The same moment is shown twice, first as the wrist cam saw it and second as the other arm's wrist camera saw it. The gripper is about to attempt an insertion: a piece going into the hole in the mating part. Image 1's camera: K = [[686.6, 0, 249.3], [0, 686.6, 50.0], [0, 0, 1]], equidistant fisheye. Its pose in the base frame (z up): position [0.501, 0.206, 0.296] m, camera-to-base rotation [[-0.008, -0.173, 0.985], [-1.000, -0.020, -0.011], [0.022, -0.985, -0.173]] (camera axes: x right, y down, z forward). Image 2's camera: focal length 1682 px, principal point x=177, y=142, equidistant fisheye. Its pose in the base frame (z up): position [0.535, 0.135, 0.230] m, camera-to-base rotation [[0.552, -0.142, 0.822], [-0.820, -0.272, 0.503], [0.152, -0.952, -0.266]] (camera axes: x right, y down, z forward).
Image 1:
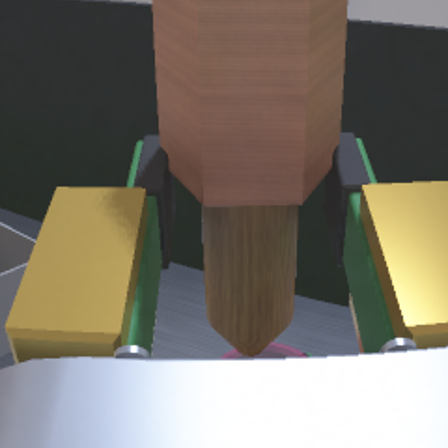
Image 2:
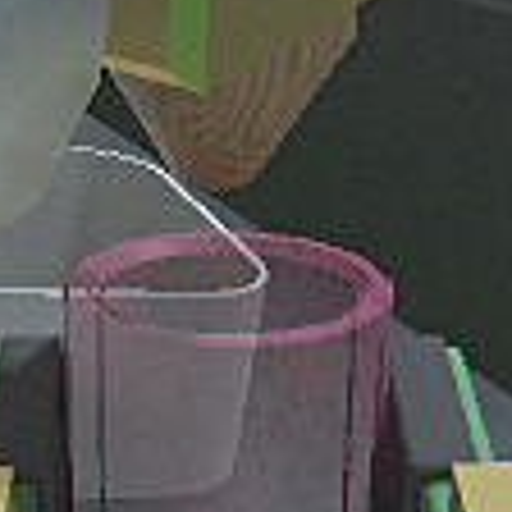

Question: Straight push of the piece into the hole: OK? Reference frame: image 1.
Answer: No. Tilt the piece's back end 5° left and 8° away from the camera, pivoting on its tip. Move the piece 2 mm right and 1 mm towards the camera. Then slide it straight in.
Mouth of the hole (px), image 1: x=260, y=373
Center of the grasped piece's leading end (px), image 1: x=249, y=346
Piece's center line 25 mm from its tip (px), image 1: x=249, y=275
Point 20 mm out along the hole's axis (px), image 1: x=252, y=314
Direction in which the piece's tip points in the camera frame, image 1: [0.00, 0.93, 0.37]
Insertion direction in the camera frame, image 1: [0.11, 0.96, 0.24]
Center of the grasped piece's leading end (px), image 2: x=214, y=171
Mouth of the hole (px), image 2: x=227, y=281
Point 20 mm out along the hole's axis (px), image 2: x=231, y=47
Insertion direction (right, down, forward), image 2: [-0.01, 0.97, 0.26]
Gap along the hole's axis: 9 mm
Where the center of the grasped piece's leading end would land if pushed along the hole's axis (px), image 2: x=212, y=275
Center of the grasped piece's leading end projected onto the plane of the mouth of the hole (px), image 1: x=253, y=372

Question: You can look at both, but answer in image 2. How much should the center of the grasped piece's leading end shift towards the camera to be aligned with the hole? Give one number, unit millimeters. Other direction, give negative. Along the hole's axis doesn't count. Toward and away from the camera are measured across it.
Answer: +1
